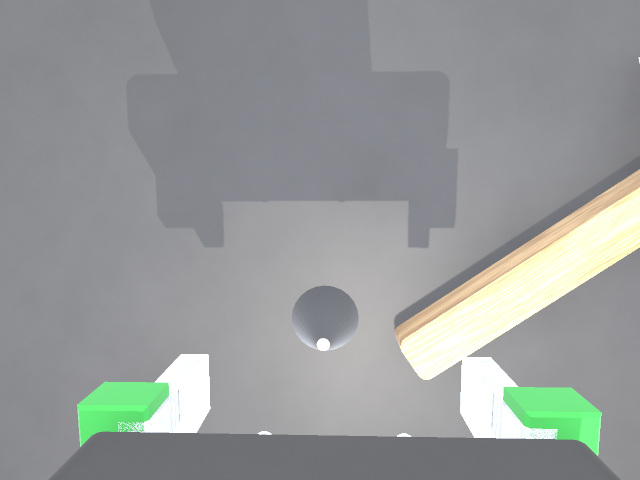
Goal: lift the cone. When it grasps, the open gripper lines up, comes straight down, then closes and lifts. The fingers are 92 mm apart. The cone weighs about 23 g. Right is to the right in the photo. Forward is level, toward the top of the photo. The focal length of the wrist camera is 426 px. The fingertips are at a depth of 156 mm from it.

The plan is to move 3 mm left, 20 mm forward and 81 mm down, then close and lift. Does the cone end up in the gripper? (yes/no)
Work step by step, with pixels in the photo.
Open fingertips: [245, 282] and [412, 283]
Their height above the table: 30 mm
Way in: clear.
Between the pads: nothing. They close 9 mm to the side of it.
Answer: no
